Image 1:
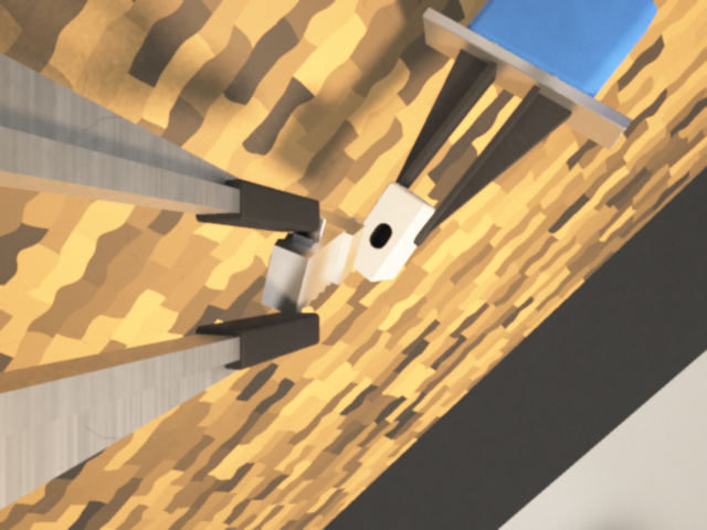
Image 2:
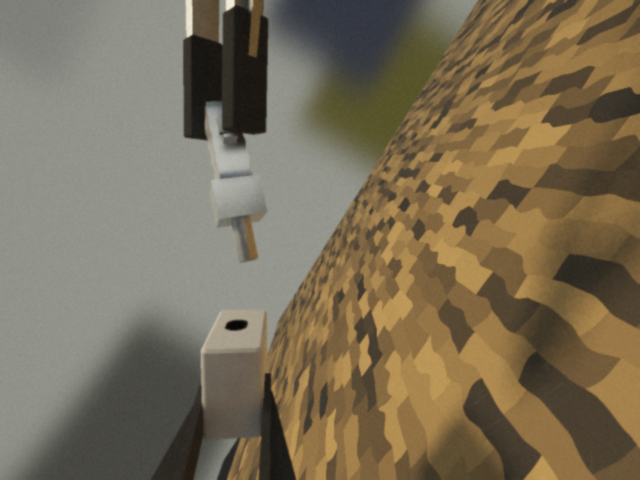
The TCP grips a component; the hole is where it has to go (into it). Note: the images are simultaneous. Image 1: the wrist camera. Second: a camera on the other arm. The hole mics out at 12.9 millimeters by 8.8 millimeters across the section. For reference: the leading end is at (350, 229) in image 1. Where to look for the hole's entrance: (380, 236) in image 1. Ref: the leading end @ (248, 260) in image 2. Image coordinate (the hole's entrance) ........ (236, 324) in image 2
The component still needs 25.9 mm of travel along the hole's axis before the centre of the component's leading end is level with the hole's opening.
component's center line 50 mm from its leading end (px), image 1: (300, 268)
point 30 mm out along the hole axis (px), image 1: (358, 232)
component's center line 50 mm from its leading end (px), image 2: (225, 140)
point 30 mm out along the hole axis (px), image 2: (235, 251)
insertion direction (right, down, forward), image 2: [-0.01, 0.99, 0.13]
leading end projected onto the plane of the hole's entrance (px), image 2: (249, 323)
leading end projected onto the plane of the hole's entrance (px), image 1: (370, 232)
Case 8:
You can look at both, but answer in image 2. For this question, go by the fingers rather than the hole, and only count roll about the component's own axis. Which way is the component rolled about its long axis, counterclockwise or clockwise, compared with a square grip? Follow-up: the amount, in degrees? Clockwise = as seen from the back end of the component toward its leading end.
clockwise, 22°
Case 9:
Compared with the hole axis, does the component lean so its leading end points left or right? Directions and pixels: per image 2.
right
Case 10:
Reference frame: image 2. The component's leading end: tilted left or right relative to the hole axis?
right
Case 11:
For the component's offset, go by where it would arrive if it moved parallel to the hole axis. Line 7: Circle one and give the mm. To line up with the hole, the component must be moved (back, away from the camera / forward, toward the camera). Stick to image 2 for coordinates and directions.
Forward, toward the camera, 1.0 mm
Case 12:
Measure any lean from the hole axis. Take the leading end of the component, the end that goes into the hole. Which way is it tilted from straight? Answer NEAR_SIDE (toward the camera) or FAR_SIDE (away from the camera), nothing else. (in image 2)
NEAR_SIDE
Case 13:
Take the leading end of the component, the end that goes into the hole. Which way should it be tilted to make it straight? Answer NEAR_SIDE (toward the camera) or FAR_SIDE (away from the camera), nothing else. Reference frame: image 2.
FAR_SIDE
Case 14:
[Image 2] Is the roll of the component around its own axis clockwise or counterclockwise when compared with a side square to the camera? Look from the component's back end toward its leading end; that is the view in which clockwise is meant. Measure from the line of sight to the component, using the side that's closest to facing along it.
counterclockwise
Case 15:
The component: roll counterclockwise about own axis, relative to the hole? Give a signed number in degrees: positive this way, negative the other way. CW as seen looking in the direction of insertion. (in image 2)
14
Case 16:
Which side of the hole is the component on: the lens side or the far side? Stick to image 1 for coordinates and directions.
the far side
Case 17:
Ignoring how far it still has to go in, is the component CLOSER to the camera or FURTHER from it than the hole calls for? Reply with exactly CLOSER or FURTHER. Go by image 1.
FURTHER
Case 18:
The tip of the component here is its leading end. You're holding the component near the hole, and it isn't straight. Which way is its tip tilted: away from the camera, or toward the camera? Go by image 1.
away
